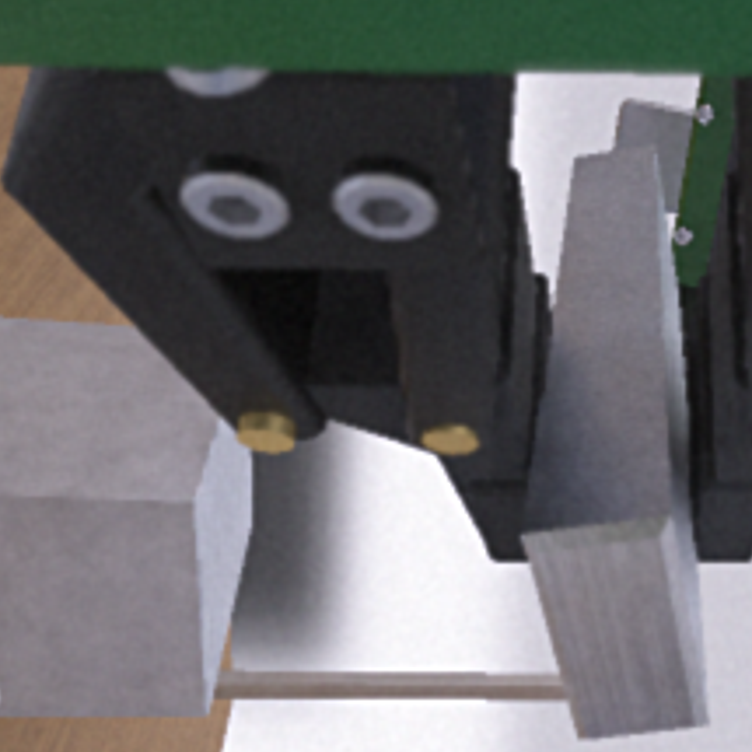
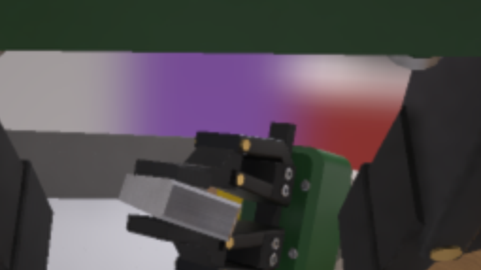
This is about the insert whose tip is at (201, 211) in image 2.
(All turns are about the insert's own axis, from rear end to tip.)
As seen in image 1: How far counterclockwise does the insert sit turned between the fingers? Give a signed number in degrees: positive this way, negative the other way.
10.1
